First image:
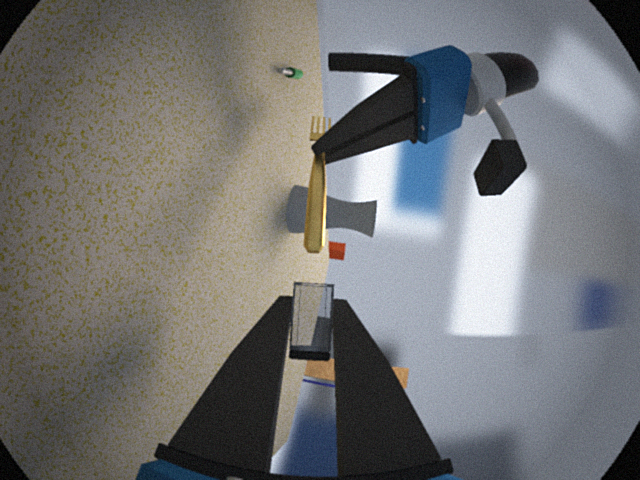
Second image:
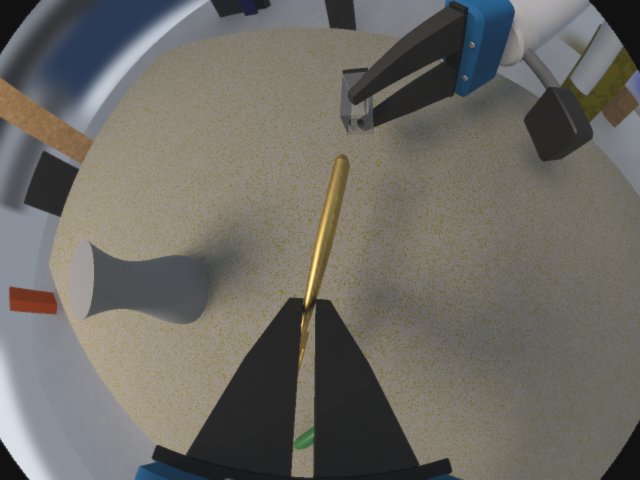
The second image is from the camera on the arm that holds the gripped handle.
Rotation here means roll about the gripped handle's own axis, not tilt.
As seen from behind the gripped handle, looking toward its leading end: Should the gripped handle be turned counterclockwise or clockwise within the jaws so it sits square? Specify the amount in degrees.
24° clockwise
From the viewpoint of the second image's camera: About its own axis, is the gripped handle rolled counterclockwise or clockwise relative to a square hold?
Counterclockwise
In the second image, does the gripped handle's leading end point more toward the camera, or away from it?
Away
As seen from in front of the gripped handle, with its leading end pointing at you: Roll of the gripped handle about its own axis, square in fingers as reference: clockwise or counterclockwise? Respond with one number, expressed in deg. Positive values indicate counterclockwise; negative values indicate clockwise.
-24
